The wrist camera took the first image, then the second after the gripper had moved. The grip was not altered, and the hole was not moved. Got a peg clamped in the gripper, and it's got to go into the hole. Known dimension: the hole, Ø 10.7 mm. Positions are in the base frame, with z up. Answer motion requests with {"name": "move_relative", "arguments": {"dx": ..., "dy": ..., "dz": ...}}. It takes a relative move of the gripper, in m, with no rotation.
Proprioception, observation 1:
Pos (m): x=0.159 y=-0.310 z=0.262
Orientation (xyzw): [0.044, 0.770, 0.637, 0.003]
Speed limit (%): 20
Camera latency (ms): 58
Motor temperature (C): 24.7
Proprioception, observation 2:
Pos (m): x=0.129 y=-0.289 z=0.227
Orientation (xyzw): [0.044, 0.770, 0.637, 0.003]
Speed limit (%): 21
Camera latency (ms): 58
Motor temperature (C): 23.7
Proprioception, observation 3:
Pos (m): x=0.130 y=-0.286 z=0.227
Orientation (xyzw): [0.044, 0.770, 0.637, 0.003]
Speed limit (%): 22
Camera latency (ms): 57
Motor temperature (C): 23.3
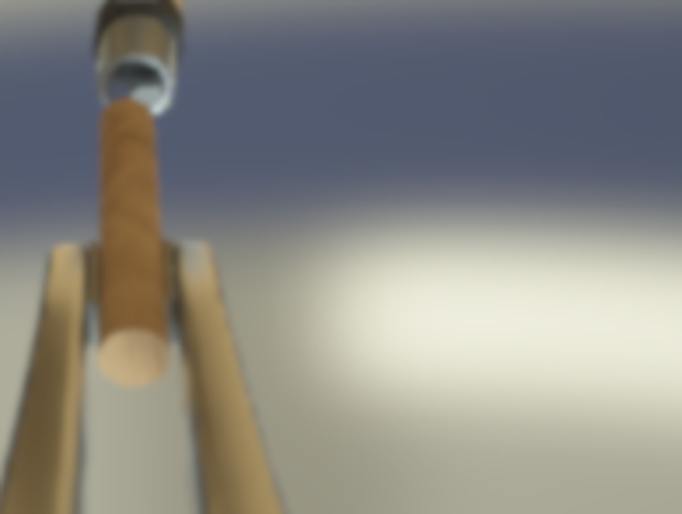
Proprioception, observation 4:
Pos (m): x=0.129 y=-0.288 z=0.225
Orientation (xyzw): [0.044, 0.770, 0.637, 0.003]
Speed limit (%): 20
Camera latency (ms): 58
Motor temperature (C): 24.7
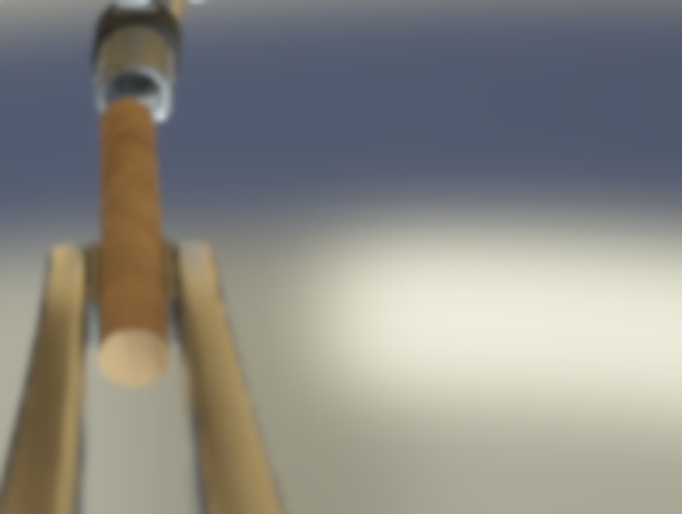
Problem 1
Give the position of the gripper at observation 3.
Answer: x=0.130 y=-0.286 z=0.227
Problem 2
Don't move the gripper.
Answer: {"name": "move_relative", "arguments": {"dx": 0.000, "dy": 0.000, "dz": 0.000}}
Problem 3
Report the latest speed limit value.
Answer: 20%
